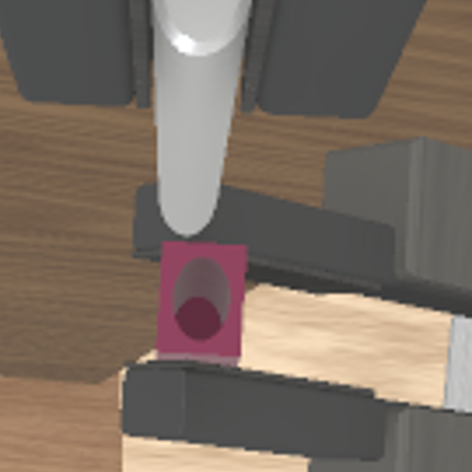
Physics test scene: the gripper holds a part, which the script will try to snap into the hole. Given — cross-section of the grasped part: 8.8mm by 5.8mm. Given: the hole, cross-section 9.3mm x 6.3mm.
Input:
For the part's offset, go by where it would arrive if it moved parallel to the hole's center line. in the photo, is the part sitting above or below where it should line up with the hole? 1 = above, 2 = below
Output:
1
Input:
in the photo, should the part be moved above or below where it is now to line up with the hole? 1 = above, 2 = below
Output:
2
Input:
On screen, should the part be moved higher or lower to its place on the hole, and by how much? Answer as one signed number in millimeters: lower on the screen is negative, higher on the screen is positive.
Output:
-7.7 mm
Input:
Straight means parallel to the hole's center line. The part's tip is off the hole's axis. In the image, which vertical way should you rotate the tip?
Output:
Down
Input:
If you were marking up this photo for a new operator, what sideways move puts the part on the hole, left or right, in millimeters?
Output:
Right, 1.6 mm
